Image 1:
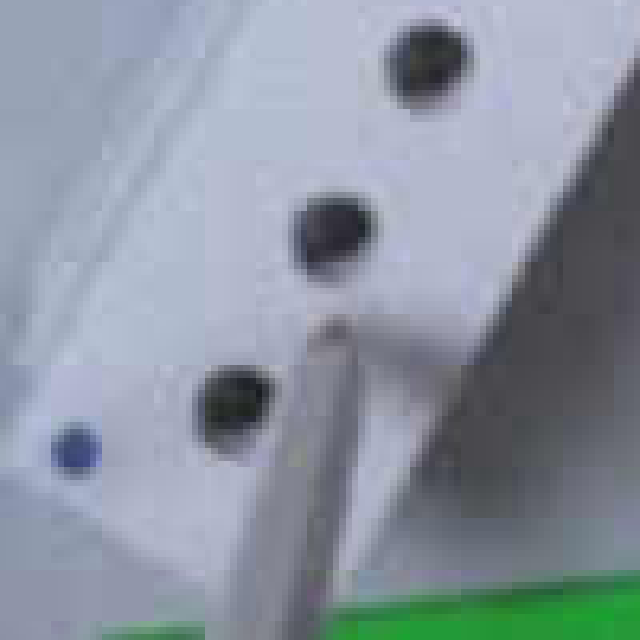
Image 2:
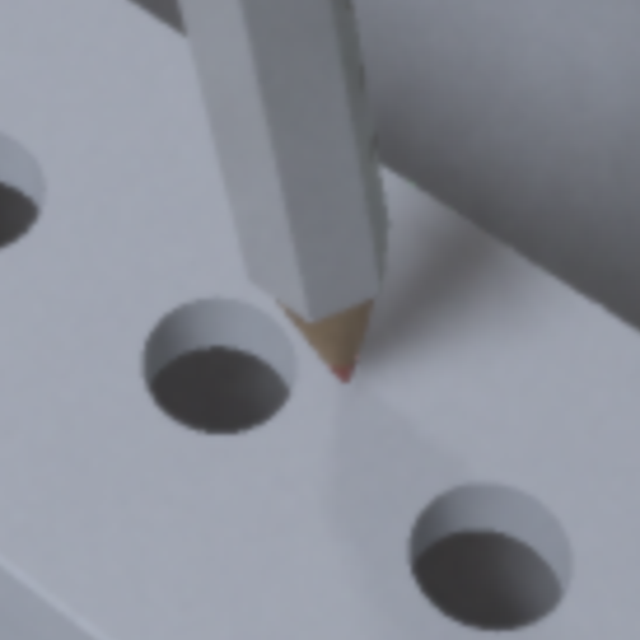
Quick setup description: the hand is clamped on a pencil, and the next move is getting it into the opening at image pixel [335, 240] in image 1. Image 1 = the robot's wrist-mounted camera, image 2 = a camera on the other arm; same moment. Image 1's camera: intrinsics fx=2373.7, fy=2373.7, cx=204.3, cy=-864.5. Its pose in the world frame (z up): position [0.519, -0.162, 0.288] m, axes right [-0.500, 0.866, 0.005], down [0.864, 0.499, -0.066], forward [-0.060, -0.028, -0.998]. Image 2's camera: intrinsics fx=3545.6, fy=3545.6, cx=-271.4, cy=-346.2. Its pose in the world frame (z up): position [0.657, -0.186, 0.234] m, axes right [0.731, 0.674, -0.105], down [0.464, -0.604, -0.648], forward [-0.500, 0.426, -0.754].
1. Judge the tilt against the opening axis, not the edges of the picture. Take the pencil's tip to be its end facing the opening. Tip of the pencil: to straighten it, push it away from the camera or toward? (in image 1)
Toward
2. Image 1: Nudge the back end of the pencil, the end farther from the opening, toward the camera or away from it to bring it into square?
Away from it
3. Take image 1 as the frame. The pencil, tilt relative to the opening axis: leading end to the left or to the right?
right
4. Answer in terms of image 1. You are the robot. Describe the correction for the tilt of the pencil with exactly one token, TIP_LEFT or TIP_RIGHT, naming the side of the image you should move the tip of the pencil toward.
TIP_LEFT
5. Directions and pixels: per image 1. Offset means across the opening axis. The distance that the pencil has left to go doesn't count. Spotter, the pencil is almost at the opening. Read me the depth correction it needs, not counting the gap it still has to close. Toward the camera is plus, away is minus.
+7.3 mm
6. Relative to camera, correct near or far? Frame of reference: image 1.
Near
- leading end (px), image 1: (339, 317)
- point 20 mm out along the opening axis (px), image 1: (349, 328)
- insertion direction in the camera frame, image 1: [-0.01, 0.07, 1.00]
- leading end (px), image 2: (344, 376)
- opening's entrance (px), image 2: (219, 365)
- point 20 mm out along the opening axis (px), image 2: (219, 183)
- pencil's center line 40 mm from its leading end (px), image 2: (281, 70)
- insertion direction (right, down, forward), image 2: [0.10, 0.65, 0.75]
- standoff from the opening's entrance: 0.2 mm
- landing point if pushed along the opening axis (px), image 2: (344, 378)
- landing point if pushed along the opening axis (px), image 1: (339, 316)
